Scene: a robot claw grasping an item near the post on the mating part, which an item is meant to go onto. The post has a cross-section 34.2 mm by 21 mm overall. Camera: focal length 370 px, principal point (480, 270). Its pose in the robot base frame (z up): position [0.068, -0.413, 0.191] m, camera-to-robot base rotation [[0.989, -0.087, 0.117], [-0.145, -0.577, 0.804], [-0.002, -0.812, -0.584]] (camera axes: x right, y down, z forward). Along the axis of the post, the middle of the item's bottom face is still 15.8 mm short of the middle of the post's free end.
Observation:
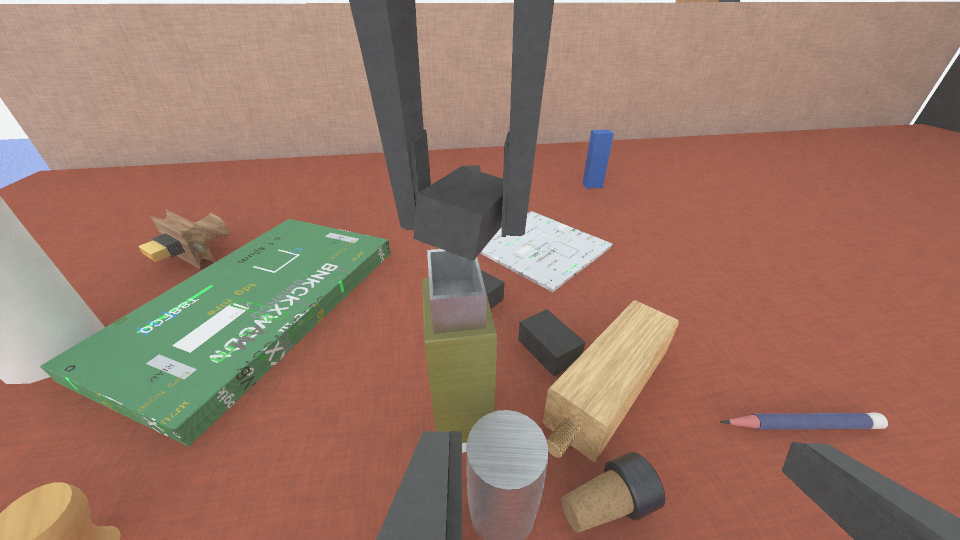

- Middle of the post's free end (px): (454, 270)
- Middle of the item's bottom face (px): (463, 229)
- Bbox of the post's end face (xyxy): [427, 246, 486, 299]
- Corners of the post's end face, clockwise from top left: (427, 250), (474, 246), (486, 294), (430, 299)
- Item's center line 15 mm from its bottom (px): (469, 194)
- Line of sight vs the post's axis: 54°
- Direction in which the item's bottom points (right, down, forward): [-0.17, 0.81, 0.56]
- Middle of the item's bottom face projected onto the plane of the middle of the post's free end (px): (464, 262)
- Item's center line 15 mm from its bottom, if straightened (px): (462, 194)
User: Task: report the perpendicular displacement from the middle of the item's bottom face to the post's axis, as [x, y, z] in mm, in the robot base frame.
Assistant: [-4.8, -4.7, 0.0]
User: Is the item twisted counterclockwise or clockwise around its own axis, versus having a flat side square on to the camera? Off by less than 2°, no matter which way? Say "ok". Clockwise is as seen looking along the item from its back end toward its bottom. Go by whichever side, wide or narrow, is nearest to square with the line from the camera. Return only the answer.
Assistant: Clockwise
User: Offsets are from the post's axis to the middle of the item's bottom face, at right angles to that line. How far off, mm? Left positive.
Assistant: -4 mm
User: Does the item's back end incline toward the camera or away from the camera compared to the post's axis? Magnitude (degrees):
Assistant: Away, 1°
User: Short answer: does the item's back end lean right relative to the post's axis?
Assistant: Yes
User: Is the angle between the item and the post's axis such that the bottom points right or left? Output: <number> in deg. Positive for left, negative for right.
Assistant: 10
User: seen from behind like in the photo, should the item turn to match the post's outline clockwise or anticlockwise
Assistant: anticlockwise
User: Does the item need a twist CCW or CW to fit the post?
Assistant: It needs a 30° twist CCW.
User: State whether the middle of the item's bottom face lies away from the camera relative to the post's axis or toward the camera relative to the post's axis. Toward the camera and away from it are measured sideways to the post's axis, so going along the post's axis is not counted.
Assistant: Away
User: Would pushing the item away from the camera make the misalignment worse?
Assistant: Yes
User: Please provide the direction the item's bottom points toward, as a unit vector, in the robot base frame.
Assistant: [-0.17, 0.00, -0.99]
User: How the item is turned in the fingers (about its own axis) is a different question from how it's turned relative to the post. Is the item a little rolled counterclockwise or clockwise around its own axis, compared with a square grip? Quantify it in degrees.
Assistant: Clockwise, 14°
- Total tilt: 10°
